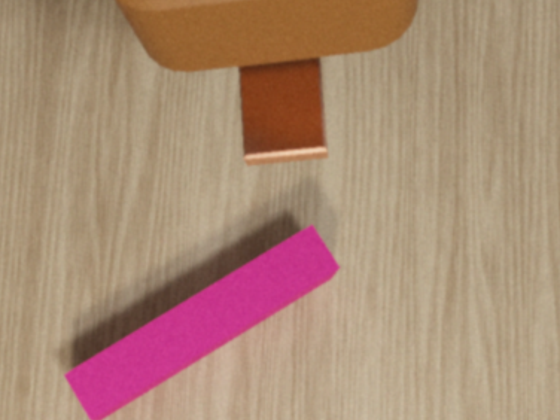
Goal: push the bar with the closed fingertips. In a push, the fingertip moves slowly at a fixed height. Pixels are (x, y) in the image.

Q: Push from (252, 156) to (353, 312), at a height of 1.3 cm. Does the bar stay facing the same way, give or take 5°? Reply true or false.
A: false
